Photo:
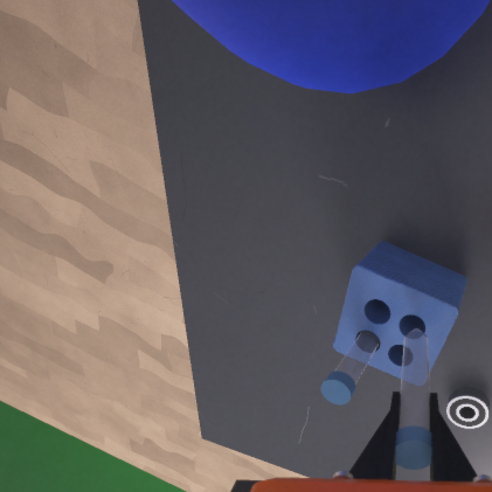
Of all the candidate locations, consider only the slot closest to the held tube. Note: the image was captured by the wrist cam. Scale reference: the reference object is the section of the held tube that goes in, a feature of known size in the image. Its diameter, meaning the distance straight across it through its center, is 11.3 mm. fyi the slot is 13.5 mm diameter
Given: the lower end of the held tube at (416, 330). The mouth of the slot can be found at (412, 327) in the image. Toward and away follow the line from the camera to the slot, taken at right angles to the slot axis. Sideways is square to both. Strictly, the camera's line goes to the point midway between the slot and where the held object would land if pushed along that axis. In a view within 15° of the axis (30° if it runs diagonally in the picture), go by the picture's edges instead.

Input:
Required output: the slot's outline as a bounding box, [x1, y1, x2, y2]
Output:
[398, 314, 425, 339]
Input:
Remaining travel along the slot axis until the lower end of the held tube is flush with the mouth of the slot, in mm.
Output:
3.5 mm
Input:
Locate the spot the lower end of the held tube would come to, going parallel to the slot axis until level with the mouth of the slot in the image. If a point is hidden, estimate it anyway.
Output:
(417, 327)
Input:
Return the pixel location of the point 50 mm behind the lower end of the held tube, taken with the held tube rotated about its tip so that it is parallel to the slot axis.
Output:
(388, 393)
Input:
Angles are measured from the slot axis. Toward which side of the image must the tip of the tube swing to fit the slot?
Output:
Right
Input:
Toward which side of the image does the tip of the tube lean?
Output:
Left
